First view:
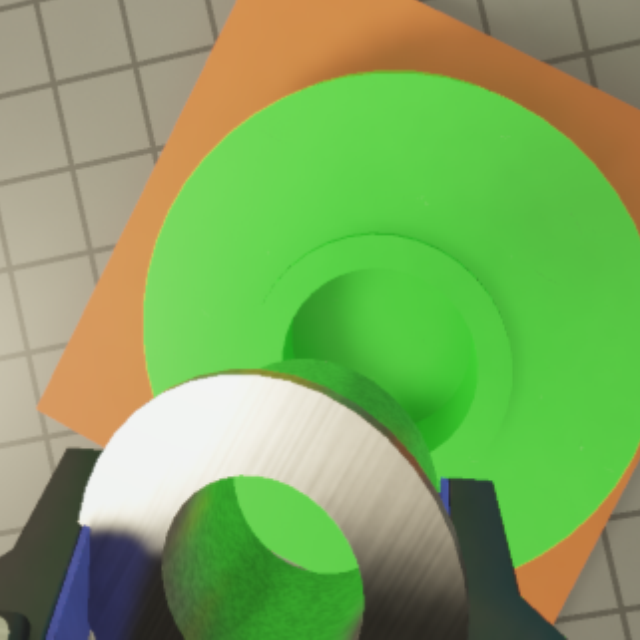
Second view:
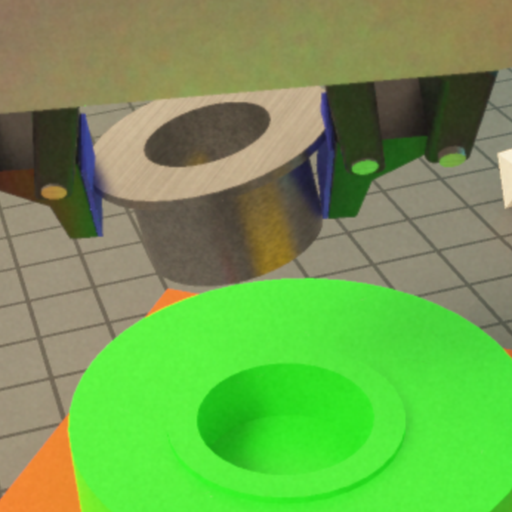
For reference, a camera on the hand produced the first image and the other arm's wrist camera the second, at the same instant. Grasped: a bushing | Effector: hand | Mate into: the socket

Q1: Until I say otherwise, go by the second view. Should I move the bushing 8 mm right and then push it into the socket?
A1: Not yet. Swing the bushing's tail end 11 degrees right, pivoting on its leading end. Then make that move, and push it straight in.
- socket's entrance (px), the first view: (378, 366)
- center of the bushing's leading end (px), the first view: (314, 484)
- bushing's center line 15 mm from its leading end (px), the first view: (281, 544)
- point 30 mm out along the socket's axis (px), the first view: (374, 437)
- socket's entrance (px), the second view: (284, 415)
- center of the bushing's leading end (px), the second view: (235, 234)
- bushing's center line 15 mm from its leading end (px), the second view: (216, 169)
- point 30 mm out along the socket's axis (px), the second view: (279, 301)
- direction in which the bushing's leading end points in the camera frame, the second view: [0.29, 0.81, 0.52]
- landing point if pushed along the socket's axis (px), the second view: (247, 416)
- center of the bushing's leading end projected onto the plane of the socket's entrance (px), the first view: (338, 360)
